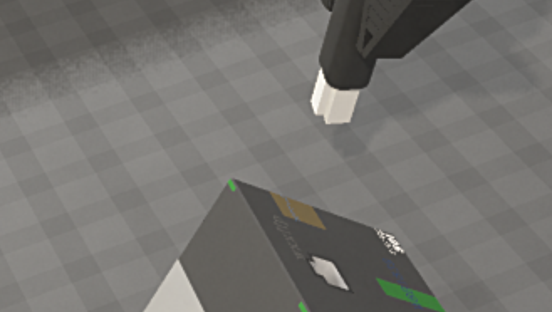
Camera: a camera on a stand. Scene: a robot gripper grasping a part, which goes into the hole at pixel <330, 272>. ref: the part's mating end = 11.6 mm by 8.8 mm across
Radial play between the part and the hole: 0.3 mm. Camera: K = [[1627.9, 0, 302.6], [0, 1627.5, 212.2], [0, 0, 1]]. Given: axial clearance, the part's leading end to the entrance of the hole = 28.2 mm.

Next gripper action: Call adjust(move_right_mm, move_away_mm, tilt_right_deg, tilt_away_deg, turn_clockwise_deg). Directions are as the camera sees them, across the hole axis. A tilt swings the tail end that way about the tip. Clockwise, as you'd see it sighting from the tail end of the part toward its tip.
adjust(24.1, -31.3, 10, 32, 0)
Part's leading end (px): (332, 107)
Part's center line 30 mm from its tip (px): (355, 31)
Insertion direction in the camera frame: [-0.52, 0.78, 0.34]
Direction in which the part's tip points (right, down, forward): [-0.19, 0.60, 0.78]
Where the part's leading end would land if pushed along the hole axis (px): (278, 188)
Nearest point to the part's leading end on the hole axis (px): (388, 187)
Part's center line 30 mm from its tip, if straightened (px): (392, 16)
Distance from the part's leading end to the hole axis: 39.4 mm
